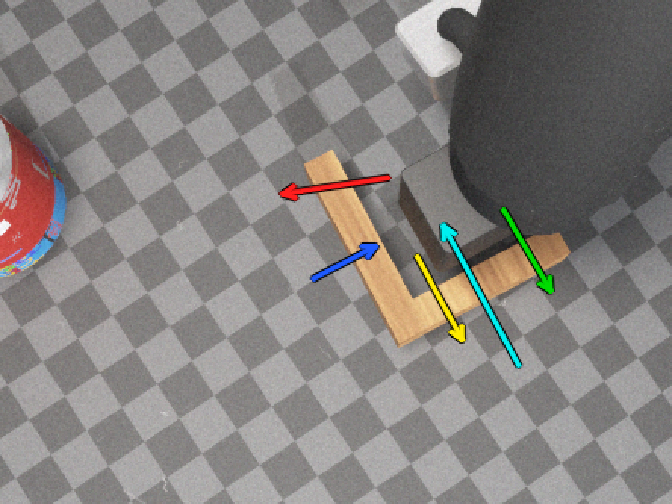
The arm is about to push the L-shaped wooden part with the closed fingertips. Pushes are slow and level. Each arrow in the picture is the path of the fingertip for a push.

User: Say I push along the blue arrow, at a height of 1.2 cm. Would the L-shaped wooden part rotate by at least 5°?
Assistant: Yes.
